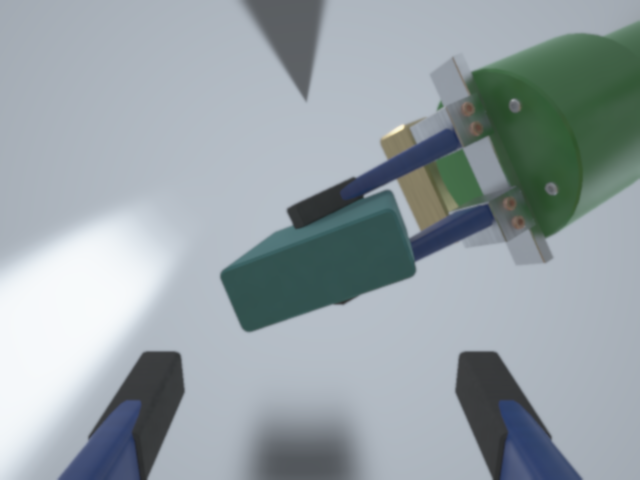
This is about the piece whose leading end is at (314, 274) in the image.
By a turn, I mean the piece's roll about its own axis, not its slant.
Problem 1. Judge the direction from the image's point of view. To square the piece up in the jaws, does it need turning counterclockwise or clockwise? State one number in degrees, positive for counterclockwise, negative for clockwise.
4
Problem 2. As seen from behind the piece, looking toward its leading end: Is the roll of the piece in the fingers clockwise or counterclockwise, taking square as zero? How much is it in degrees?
Counterclockwise, 4°
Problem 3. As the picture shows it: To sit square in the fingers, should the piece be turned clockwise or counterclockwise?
Counterclockwise
